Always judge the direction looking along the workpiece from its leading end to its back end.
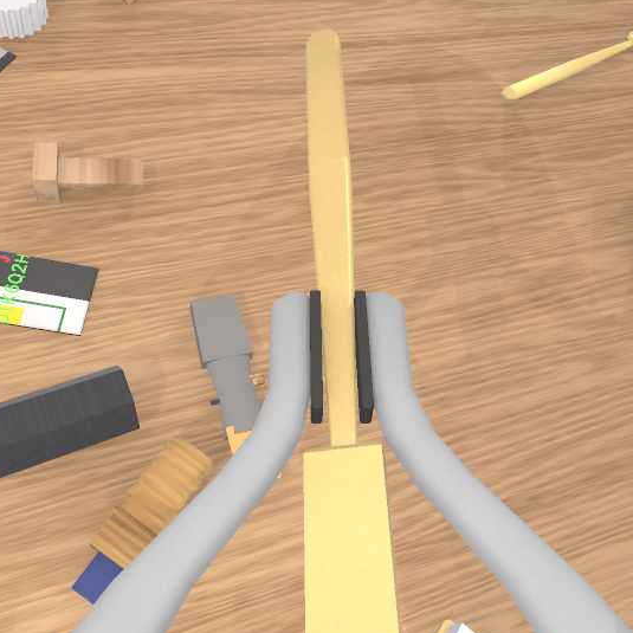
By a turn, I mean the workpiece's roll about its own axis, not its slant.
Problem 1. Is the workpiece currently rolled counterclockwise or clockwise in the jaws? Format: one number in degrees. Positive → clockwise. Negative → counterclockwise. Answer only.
13

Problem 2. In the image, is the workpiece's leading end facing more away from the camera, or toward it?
away

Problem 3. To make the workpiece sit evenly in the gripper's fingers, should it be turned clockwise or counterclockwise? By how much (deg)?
counterclockwise, 13 degrees
